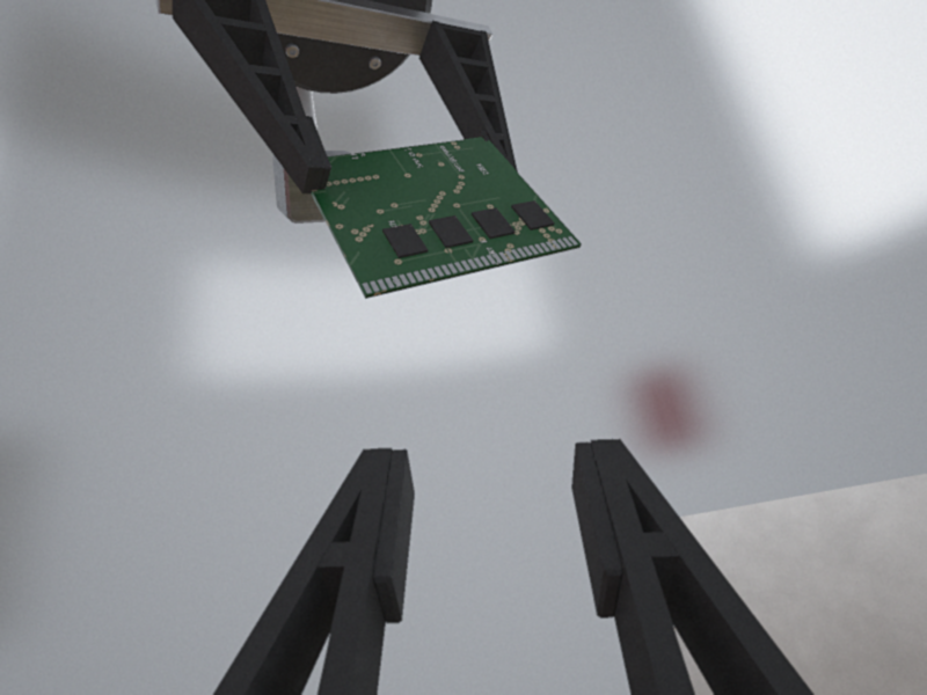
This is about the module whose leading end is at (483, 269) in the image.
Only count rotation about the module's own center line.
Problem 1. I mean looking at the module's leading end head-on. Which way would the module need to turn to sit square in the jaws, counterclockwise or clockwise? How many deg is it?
Clockwise, 11°

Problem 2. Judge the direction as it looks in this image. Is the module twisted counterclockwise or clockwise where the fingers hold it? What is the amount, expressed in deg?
Counterclockwise, 11°
